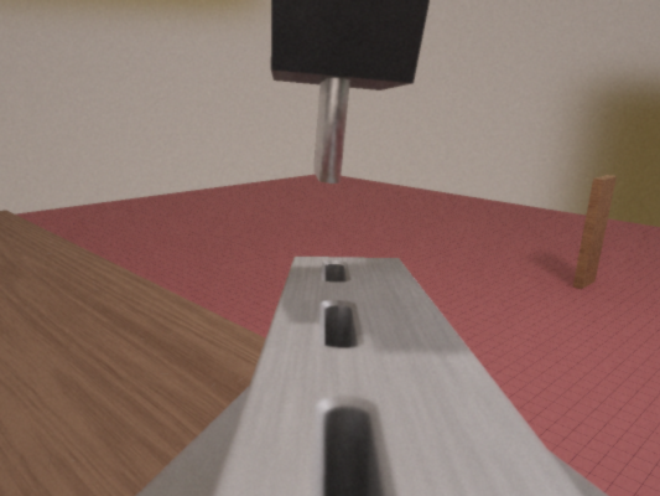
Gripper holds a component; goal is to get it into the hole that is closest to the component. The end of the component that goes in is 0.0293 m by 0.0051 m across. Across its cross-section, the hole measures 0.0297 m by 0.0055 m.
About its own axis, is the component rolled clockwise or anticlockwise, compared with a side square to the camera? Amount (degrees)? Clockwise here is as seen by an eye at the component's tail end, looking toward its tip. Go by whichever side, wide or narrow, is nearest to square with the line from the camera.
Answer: 5° anticlockwise
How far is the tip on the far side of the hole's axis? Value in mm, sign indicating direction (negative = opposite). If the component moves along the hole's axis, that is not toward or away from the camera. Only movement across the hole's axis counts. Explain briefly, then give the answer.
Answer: Tip at (325,176), hole at (335,270)
Gap along the axis ≈ 24.8 mm
Pushed straight in, it lands at (323,271)
Its miss has a component of 1.7 px nearer to the camera
Scale that way ≈ 0.69 px/mm
Offset = 1.7 / 0.69 = 2.5 mm
Final answer: -2.5
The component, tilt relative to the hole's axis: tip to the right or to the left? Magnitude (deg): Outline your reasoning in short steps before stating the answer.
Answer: Tip at (325,176)
30 mm back along its center line: (336,49)
If it were straight, that would be at (327,50)
The difference has a component of 8.9 px to the right
At about 4.14 px/mm, that's 8.9 / 4.14 = 2.1 mm
Its tail end leans asin(2.1 / 30) = 4° that way, so its tip points to the left
Final answer: 4° left
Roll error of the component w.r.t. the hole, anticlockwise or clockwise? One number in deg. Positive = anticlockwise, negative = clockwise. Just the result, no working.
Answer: 5
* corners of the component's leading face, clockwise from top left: (313,170), (330,171), (340,183), (319,182)
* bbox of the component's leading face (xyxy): [313, 170, 340, 183]
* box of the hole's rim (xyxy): [325, 261, 347, 281]
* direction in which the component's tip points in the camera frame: [-0.08, 0.94, 0.32]
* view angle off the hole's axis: 79°
